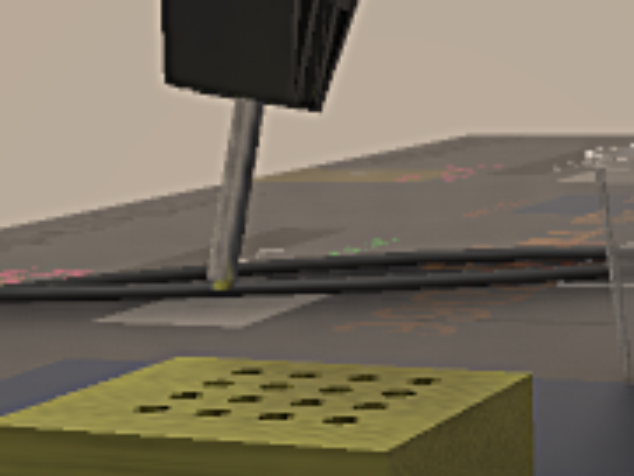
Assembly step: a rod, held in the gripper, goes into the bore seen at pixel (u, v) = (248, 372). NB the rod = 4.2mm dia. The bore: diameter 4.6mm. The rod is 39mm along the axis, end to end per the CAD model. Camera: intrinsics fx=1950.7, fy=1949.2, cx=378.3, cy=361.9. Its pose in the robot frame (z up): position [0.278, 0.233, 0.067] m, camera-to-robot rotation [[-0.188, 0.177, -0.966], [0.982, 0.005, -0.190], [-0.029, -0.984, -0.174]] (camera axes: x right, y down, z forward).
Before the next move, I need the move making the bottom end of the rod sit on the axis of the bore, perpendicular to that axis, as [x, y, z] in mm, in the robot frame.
[0.0, 3.5, 0.0]
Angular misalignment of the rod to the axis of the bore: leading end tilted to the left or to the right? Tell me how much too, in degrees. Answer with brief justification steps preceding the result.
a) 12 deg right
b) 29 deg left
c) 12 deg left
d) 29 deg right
Leading end at (219, 290)
20 mm back along its center line: (243, 145)
If it were straight, that would be at (213, 143)
The difference has a component of 29.5 px to the right
At about 7.42 px/mm, that's 29.5 / 7.42 = 4.0 mm
Its top leans asin(4.0 / 20) = 12° that way, so its leading end points to the left
Answer: c
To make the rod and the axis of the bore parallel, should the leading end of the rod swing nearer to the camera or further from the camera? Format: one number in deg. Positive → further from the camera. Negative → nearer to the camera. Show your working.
If it were straight, the rod would be seen about 82° from end-on
It's seen about 86° from end-on
Its top leans 86 - 82 = 4° further from the camera, so its leading end points nearer to the camera
Answer: 4
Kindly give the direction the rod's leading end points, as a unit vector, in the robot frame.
[0.12, -0.17, -0.98]
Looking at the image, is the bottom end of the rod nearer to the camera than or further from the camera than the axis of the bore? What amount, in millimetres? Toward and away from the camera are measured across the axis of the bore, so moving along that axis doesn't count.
Can't tell exactly from this view: somewhere between 1.0 mm nearer and 11.0 mm further. I'd look again from closer, or from another side.
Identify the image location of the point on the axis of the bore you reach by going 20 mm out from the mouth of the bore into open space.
(242, 227)
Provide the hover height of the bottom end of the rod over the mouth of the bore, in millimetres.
11.3
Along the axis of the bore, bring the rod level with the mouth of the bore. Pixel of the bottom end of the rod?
(223, 372)
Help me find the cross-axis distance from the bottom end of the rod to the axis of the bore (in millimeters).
3.5
